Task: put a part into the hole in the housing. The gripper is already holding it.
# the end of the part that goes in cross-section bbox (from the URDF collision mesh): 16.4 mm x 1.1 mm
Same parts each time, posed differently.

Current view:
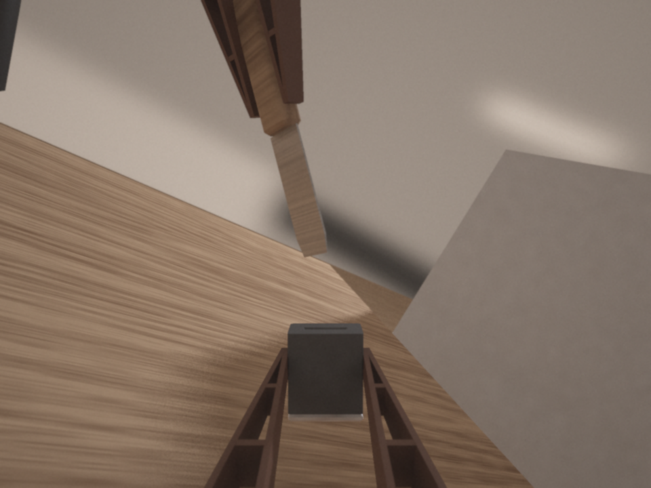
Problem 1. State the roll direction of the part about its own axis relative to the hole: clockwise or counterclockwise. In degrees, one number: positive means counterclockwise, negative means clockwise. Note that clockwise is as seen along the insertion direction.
-41.5
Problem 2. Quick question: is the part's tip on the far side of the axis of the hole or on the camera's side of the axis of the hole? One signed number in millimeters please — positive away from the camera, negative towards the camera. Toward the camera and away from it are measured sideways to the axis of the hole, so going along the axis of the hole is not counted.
+2.6
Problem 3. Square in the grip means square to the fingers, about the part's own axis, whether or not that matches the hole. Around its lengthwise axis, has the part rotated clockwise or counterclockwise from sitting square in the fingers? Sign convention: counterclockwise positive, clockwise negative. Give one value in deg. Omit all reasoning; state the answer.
-0.1
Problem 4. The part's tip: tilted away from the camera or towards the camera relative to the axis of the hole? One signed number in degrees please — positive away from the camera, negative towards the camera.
-2.9
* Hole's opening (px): (325, 328)
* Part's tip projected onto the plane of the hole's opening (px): (315, 326)
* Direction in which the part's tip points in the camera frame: [0.25, 0.97, 0.02]

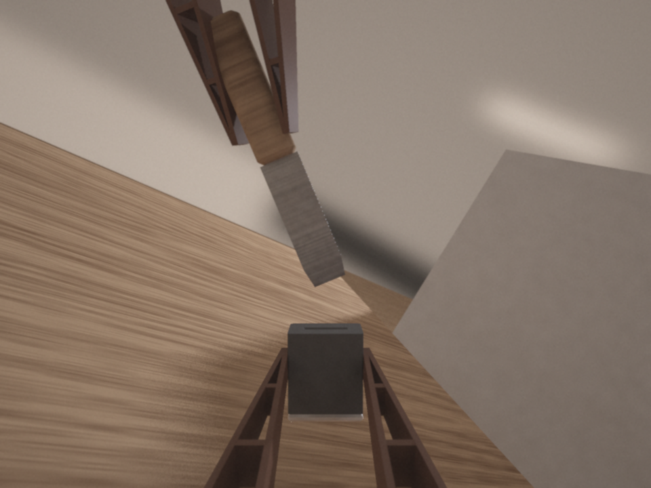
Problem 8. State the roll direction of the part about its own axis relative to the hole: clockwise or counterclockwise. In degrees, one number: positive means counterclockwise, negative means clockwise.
-0.7
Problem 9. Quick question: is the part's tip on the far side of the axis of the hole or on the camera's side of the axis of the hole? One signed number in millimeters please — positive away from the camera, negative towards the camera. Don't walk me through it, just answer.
-1.3
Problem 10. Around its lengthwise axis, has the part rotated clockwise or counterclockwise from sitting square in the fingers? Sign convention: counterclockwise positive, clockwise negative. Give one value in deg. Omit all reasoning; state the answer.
+20.5
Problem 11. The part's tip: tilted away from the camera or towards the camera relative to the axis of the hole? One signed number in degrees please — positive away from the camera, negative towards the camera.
+0.5
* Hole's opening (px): (325, 328)
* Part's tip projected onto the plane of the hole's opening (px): (330, 329)
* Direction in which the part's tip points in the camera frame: [0.39, 0.92, 0.06]

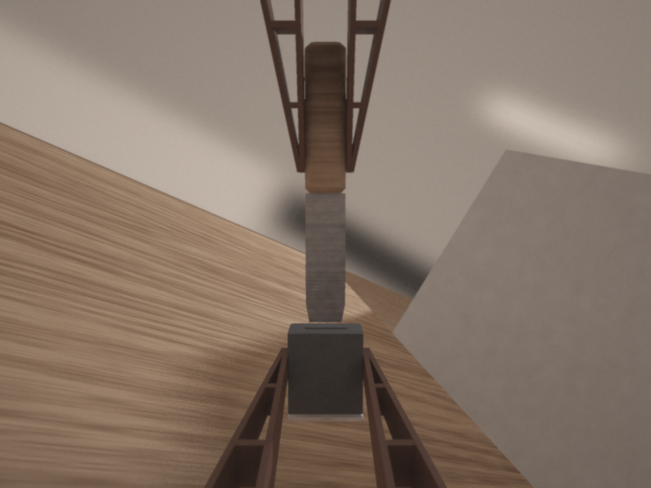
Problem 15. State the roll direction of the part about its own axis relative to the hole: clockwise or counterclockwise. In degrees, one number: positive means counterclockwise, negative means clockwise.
0.0
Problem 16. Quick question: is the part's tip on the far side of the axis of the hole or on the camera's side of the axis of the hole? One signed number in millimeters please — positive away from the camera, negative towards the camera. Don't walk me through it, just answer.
0.0
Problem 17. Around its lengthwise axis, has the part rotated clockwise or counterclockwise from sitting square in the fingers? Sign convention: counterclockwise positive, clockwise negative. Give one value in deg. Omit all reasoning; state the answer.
0.0
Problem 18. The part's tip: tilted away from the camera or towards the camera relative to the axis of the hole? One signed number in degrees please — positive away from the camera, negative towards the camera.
0.0
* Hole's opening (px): (325, 328)
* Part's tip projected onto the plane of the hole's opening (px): (325, 328)
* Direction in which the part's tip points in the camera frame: [0.00, 1.00, 0.06]

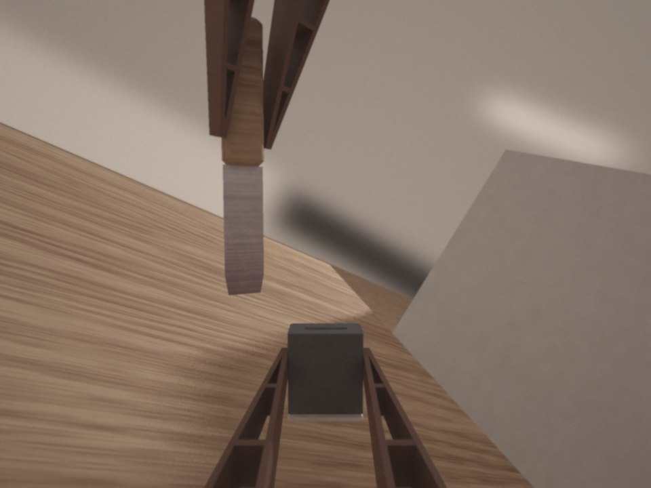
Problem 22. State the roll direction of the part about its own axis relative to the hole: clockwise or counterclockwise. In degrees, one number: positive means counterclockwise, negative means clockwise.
+26.5
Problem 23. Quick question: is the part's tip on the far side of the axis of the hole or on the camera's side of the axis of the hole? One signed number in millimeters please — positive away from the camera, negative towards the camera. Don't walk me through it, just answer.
+5.9
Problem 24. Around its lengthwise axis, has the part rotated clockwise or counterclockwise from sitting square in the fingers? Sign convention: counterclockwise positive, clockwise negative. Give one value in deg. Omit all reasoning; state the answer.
-16.6
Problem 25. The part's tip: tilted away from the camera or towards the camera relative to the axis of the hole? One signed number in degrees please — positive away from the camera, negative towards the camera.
0.0
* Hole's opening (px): (325, 328)
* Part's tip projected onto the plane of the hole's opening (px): (245, 326)
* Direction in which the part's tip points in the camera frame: [0.00, 1.00, 0.06]

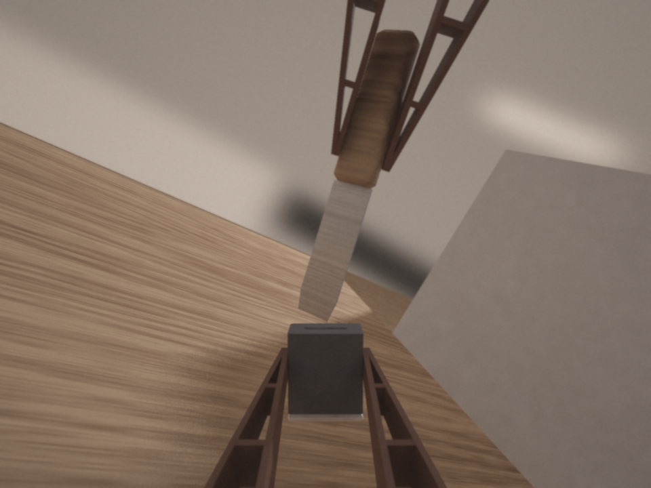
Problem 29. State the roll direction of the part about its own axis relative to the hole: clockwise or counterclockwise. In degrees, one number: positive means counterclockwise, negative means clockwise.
-27.4
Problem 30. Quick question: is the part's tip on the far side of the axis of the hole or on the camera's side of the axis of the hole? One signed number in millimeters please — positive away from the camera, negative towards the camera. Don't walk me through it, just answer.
-8.3
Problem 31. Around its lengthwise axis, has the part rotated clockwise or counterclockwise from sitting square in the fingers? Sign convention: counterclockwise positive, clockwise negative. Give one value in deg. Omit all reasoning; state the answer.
-27.4
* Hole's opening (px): (325, 328)
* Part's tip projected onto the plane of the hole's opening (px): (312, 334)
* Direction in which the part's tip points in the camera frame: [-0.30, 0.95, 0.06]

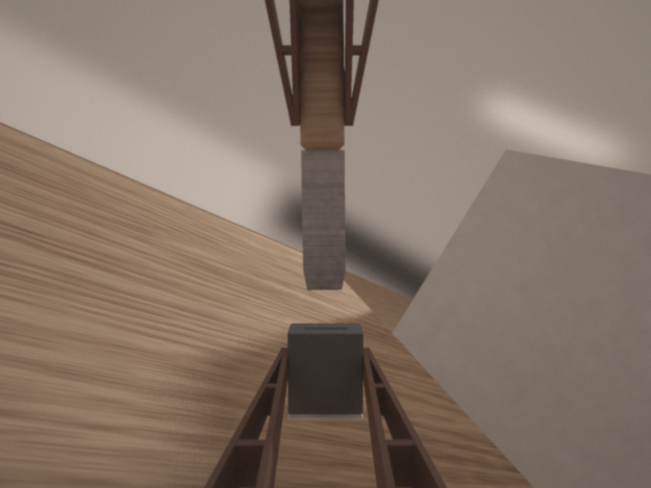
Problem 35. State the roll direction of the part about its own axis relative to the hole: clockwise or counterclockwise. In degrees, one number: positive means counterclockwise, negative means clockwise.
0.0
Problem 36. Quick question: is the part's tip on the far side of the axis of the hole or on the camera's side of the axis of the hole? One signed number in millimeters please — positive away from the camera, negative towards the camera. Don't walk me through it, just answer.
-9.8
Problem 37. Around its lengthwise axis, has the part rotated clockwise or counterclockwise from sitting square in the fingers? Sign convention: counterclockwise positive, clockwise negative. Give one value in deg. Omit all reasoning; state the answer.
0.0
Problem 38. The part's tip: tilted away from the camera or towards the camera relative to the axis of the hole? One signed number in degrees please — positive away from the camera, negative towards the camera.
+1.3
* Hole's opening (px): (325, 328)
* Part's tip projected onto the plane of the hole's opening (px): (324, 335)
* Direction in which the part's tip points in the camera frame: [0.01, 1.00, 0.09]

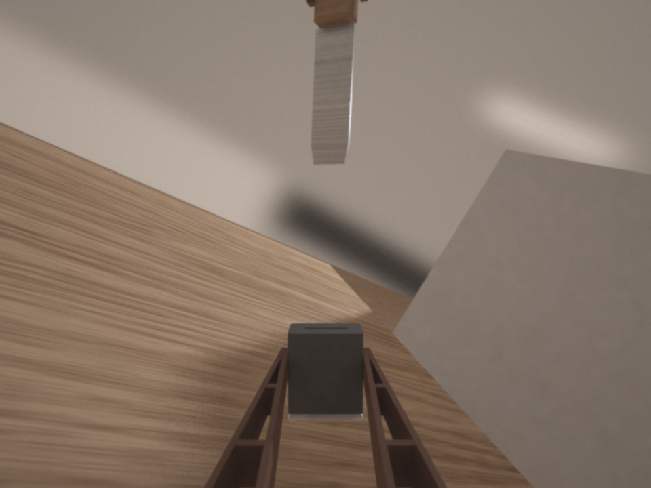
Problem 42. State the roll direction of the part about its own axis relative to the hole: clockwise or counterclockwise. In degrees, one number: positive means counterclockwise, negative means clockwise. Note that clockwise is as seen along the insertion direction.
-25.4
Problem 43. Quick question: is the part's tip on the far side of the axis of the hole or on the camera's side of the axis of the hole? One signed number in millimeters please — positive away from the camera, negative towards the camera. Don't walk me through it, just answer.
-2.5
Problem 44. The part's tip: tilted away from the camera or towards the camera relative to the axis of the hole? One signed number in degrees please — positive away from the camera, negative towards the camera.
-0.2
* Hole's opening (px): (325, 328)
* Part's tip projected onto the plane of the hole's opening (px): (328, 330)
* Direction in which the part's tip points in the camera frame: [-0.05, 1.00, 0.06]

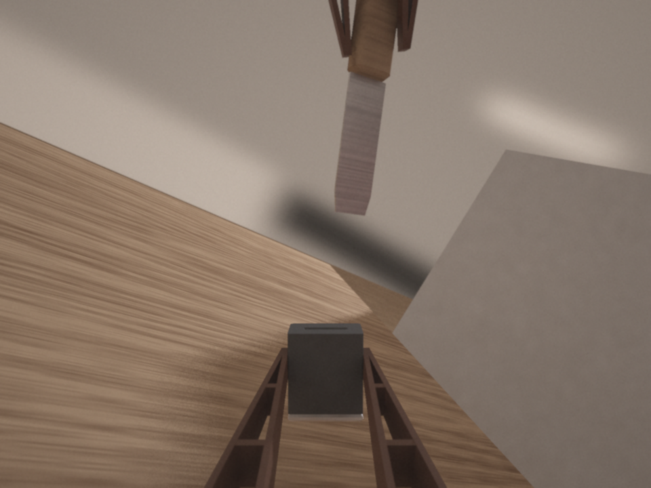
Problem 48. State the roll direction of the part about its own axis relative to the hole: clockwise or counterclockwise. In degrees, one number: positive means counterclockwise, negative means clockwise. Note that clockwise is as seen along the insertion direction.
+25.9
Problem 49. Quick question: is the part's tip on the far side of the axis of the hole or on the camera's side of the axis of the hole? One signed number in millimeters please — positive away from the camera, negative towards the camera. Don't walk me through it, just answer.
-3.0
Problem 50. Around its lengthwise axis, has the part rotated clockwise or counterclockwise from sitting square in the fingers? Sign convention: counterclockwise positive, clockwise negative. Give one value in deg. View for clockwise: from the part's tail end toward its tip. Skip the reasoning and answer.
+25.8
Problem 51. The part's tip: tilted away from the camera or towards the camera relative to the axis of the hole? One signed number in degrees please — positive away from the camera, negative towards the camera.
+0.1
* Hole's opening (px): (325, 328)
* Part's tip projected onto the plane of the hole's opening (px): (349, 330)
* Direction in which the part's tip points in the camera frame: [-0.13, 0.99, 0.07]
